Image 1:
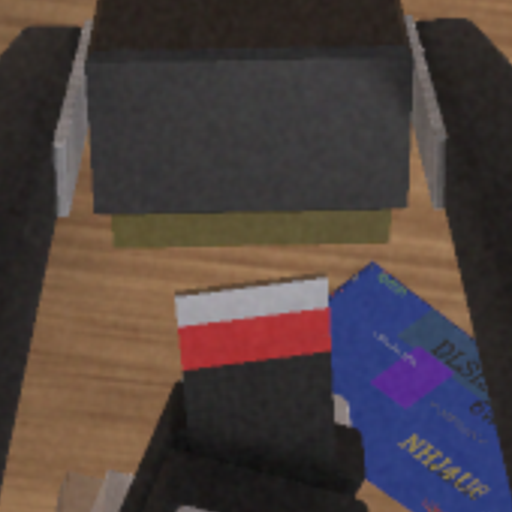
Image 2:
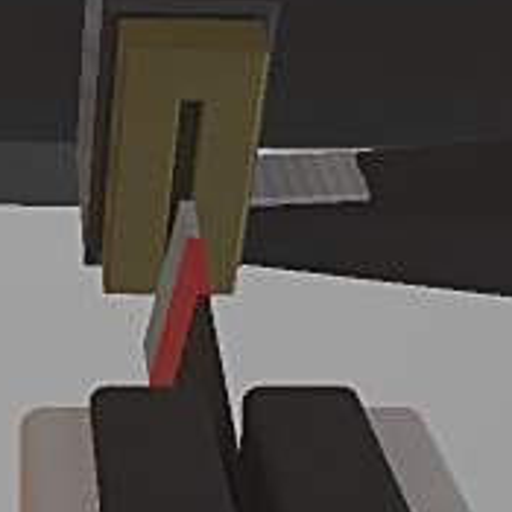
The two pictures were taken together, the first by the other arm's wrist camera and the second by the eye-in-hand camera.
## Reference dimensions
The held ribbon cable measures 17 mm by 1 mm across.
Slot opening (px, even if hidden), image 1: (251, 209)
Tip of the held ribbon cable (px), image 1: (251, 284)
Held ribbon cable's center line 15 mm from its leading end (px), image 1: (259, 392)
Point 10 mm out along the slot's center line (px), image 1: (252, 285)
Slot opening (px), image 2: (182, 182)
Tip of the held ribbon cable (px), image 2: (167, 275)
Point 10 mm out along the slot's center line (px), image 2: (194, 260)
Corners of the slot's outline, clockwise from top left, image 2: (180, 102), (202, 102), (183, 257), (164, 256)
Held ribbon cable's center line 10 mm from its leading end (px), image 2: (183, 370)
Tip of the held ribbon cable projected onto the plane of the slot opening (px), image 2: (154, 181)
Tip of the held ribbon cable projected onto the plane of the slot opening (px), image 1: (249, 195)

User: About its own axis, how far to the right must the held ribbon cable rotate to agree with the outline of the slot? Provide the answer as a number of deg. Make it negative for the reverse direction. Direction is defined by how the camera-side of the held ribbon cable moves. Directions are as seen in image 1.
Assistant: -5.6

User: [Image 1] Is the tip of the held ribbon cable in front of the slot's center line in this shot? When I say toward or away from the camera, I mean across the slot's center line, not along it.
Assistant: No

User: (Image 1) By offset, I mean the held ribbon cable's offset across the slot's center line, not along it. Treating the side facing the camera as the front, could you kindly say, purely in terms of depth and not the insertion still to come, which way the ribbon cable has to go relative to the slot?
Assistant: Toward the front

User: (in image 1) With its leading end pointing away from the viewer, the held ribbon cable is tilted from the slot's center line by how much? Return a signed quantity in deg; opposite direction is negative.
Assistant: +2.0

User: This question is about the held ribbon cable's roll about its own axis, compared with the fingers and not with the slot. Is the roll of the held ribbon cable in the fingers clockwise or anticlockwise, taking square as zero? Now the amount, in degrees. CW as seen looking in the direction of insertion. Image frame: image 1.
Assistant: Clockwise, 6.9°

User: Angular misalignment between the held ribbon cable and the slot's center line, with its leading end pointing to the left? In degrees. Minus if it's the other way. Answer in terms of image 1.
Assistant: +2.9

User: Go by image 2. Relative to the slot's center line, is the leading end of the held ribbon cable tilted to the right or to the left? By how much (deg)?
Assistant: Left, 1.4°
